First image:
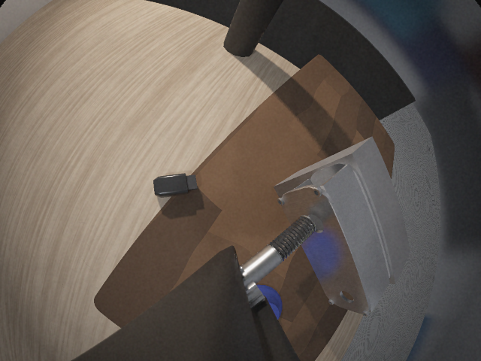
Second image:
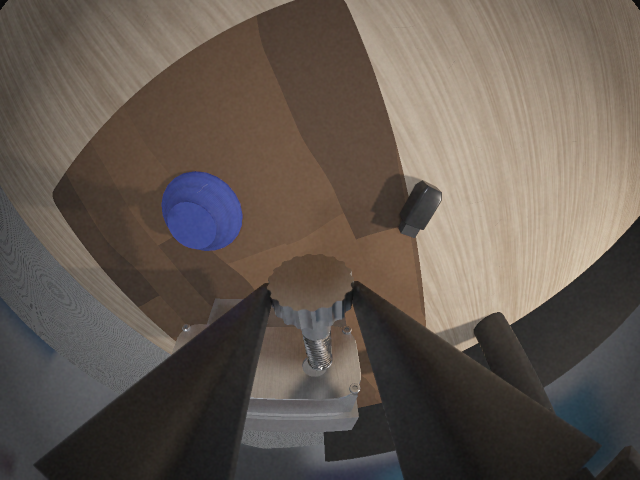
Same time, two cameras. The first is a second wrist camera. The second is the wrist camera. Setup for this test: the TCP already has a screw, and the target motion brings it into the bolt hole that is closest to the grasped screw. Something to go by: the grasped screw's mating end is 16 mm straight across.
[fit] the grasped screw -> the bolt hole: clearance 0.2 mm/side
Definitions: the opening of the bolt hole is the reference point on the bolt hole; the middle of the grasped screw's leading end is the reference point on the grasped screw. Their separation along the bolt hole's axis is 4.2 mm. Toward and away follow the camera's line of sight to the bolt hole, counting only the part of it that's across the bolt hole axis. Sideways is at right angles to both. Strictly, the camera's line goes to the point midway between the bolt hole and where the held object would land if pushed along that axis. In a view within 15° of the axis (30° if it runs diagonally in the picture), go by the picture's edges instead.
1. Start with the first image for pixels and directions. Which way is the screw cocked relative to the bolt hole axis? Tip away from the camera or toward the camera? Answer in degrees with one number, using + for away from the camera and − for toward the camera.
-4

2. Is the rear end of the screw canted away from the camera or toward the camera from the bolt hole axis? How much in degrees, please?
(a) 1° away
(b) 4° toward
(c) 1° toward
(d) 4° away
d

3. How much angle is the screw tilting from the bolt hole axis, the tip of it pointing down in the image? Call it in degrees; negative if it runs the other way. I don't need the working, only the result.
-2

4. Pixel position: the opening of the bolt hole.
(315, 223)

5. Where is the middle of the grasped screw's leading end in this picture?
(308, 223)

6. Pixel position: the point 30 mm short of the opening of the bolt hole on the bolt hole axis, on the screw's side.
(286, 248)

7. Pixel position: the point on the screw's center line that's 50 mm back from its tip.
(256, 268)

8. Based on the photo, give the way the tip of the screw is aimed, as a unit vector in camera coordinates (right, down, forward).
[0.79, -0.51, 0.34]

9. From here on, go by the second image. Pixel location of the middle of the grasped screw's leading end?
(320, 360)

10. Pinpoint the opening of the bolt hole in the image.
(314, 365)

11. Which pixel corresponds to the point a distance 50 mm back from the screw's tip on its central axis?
(313, 309)

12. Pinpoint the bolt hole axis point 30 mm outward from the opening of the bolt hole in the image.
(314, 341)

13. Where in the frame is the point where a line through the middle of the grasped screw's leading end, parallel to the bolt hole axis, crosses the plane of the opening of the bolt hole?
(320, 363)

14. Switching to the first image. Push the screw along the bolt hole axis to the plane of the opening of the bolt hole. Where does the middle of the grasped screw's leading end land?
(311, 220)

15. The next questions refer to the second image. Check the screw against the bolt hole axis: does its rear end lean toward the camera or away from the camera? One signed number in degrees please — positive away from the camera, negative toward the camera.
2
